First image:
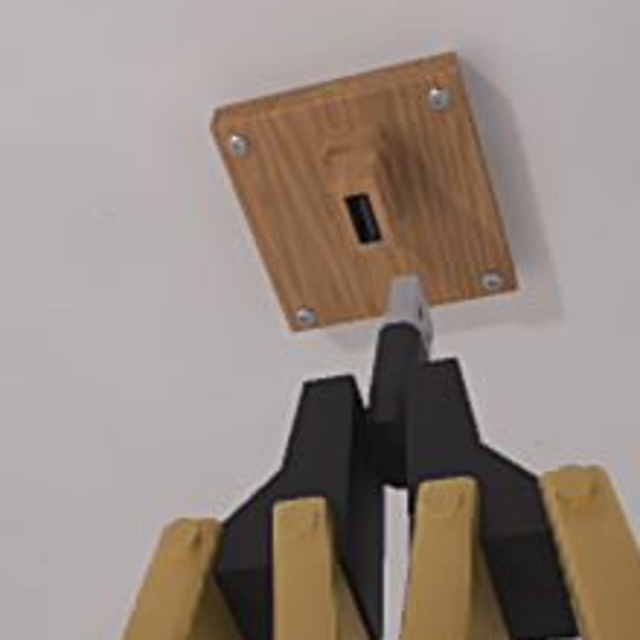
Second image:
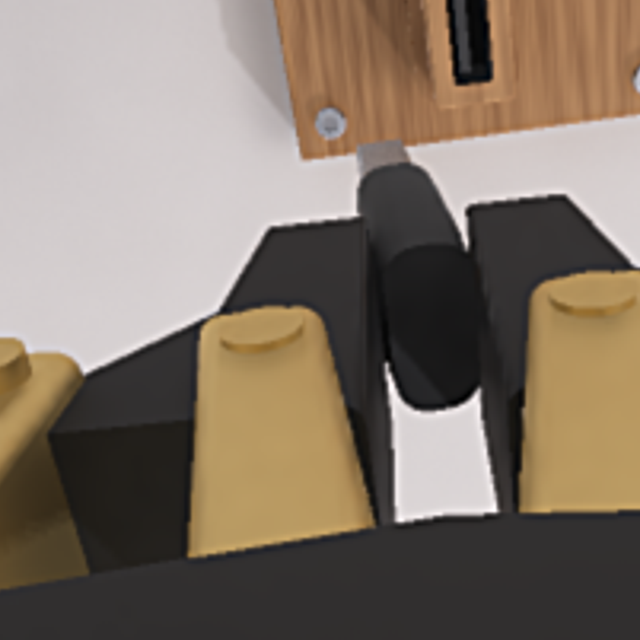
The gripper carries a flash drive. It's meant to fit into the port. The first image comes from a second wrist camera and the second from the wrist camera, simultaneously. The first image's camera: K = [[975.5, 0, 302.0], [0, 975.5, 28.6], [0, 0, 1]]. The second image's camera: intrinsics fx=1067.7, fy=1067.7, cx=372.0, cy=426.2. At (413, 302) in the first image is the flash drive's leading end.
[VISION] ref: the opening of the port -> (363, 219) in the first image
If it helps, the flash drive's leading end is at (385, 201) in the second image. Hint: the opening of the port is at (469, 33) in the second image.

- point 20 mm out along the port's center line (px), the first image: (360, 280)
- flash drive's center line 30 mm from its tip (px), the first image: (396, 446)
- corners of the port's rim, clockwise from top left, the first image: (343, 197), (367, 192), (383, 240), (359, 245)
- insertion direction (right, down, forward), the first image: [0.08, -0.42, 0.91]
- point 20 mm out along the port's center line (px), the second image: (483, 66)
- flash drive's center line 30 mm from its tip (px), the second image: (430, 321)
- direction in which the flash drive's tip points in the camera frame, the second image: [-0.10, -0.48, 0.87]
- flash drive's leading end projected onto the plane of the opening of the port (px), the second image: (382, 107)
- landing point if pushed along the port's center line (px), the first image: (409, 177)

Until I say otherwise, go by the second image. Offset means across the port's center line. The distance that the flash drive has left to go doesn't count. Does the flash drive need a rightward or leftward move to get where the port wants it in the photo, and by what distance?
Rightward, 11 mm

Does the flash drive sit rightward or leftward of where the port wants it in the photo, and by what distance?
Leftward, 11 mm

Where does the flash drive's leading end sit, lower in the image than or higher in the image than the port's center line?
lower

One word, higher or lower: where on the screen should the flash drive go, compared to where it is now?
higher

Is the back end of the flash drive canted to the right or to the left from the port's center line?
right

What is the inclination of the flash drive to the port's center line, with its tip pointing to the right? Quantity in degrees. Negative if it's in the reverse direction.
-6
